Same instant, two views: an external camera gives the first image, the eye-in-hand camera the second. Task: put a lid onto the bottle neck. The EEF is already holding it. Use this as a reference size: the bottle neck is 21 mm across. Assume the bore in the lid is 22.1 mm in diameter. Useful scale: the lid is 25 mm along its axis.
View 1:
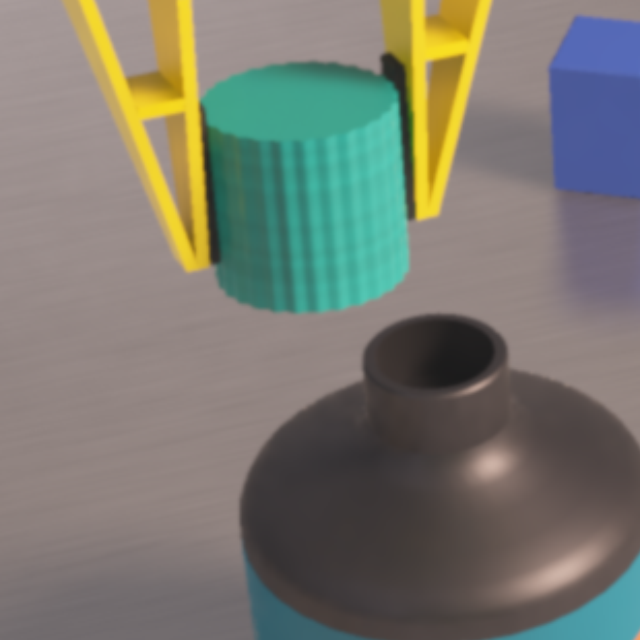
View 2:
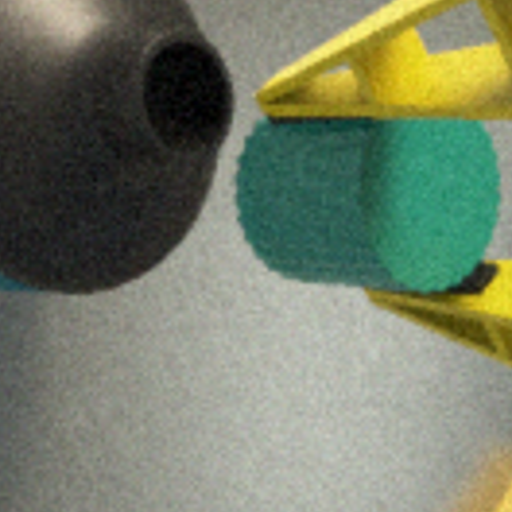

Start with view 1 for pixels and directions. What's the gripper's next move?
Swing the lid's rear end 7° to the near side, pivoting on its leading end. Shift the lid 16.0 mm right and 2.5 mm to the far side. Then push it straight on.
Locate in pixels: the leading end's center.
(312, 269)
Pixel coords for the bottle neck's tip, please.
(435, 353)
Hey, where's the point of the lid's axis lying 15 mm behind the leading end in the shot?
(303, 170)
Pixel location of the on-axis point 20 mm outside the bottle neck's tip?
(425, 236)
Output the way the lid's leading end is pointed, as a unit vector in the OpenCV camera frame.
[0.02, 0.85, 0.52]
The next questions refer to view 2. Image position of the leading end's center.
(307, 190)
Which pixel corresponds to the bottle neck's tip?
(186, 97)
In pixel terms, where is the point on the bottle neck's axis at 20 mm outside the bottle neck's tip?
(282, 85)
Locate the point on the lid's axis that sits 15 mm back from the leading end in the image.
(379, 189)
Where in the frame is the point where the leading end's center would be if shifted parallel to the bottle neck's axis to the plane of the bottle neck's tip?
(222, 193)
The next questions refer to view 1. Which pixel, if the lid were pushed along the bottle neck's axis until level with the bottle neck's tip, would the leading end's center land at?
(323, 373)
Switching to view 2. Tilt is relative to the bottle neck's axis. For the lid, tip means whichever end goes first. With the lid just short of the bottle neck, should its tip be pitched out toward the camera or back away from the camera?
Out toward the camera
